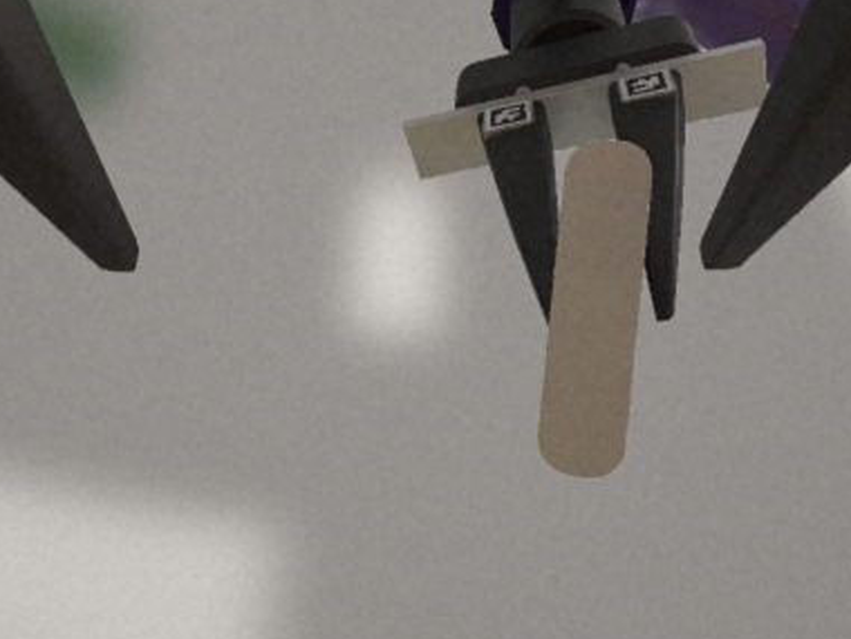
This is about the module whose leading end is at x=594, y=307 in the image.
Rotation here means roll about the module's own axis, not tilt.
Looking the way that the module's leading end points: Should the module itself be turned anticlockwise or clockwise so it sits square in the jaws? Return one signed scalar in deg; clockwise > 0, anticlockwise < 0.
15.6
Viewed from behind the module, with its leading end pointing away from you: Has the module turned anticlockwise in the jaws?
Yes
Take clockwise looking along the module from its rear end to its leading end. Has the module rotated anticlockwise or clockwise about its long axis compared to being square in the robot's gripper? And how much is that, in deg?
15.6 deg anticlockwise
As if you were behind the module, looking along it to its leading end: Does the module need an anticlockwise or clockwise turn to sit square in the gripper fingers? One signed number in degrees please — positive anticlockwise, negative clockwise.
-15.6
